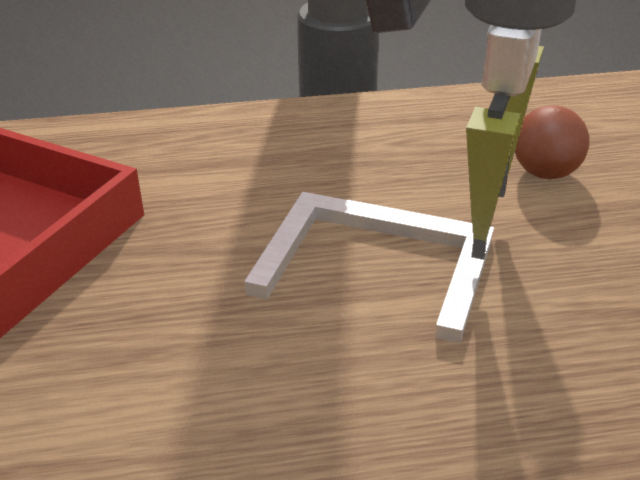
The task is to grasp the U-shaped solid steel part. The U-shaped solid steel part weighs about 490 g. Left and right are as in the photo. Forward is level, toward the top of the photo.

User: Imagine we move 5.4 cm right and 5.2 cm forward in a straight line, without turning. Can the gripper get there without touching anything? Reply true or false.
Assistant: false
